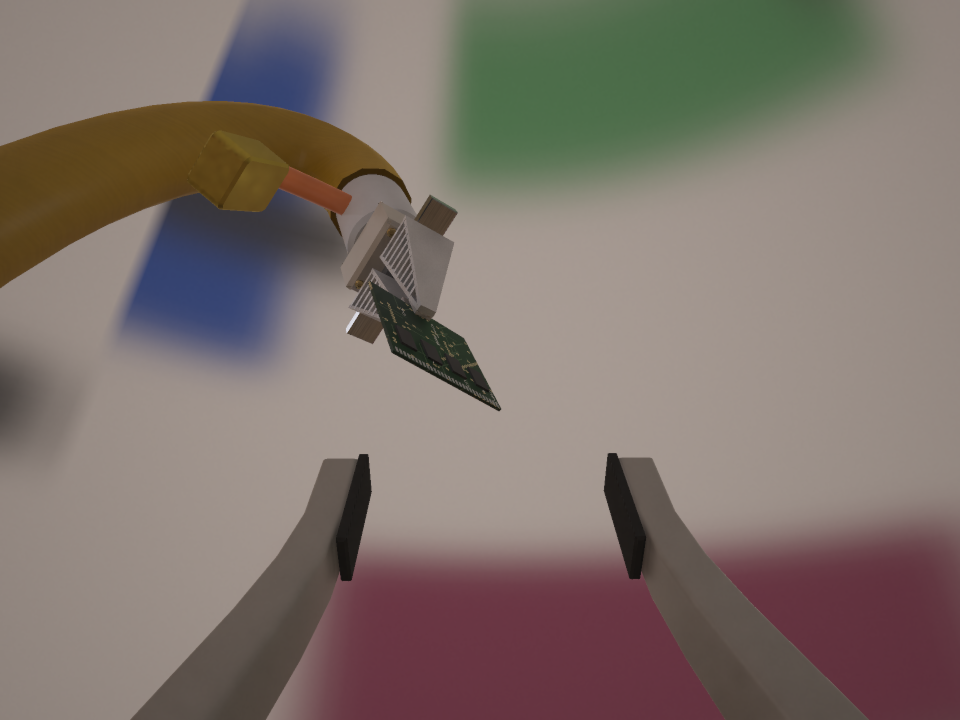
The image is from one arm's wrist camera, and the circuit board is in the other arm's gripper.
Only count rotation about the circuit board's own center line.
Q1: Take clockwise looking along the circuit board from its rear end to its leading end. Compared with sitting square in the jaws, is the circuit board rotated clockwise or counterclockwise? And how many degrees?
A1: Counterclockwise, 6°
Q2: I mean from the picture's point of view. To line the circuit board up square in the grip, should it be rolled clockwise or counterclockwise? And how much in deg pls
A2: Counterclockwise, 6°
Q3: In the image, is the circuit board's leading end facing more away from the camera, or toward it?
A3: Toward
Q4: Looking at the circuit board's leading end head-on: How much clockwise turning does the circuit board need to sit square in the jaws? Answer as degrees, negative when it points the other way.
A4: -6
